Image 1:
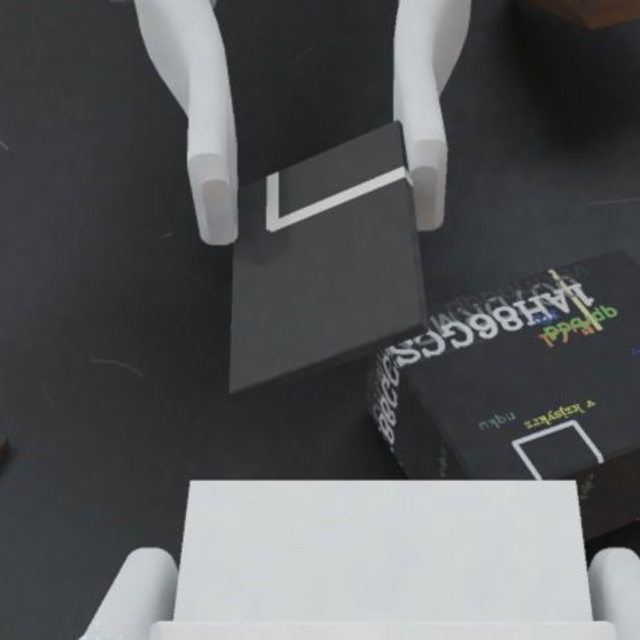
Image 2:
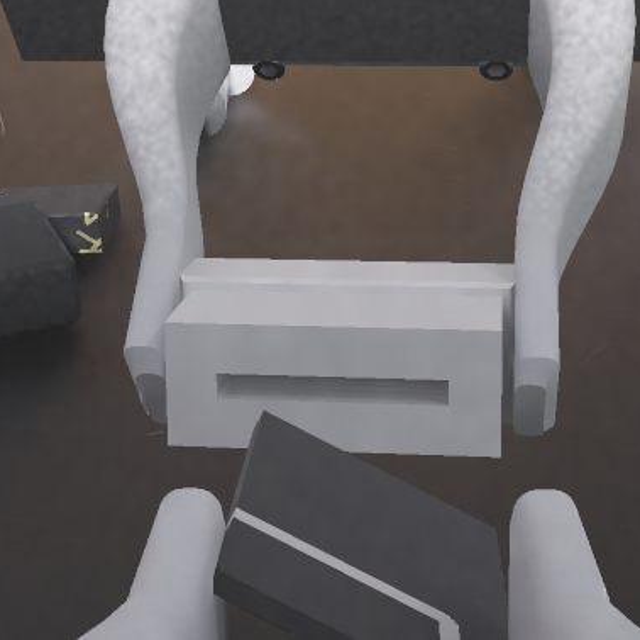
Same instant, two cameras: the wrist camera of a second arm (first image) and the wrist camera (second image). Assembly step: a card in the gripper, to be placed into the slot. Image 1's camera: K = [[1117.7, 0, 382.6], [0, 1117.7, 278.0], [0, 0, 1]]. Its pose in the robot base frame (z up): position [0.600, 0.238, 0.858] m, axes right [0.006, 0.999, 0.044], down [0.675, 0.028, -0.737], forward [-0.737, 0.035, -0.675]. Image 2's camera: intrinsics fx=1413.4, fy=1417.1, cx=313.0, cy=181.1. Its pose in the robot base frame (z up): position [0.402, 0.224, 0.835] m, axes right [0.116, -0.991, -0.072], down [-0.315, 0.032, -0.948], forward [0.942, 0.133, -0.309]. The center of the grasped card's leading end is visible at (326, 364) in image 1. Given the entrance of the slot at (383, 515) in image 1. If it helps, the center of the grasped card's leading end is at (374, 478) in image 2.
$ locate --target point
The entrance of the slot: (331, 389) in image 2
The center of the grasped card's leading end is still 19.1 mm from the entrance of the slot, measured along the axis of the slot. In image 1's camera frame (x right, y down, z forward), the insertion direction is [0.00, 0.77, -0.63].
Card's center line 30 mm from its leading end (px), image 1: (319, 171)
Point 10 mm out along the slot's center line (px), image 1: (383, 427)
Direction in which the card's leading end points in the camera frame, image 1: [0.06, 0.77, -0.64]
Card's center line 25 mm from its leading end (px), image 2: (368, 609)
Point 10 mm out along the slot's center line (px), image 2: (319, 421)
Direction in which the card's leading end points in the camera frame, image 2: [0.06, -0.18, 0.98]
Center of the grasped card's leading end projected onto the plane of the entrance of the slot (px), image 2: (390, 408)
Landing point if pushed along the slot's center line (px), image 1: (320, 524)
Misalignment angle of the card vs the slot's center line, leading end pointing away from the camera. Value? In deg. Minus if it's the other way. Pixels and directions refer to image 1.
-1
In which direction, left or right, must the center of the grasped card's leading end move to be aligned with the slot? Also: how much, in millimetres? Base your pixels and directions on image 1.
Right, 6.1 mm
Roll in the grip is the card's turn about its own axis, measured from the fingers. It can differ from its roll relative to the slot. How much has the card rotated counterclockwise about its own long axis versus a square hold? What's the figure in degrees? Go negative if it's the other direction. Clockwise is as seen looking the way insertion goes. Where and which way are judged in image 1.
-28
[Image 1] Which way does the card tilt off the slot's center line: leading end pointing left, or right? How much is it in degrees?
Right, 4°
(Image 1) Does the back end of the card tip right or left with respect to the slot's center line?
Left
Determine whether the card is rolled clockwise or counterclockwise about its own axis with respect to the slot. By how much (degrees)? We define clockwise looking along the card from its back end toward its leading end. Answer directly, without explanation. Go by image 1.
Clockwise, 28°
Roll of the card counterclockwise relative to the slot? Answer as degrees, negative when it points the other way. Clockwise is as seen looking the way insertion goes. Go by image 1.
-28
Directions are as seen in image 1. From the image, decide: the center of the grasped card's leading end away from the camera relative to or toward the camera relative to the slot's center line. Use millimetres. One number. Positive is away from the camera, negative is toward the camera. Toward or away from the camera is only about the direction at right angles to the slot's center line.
2.1
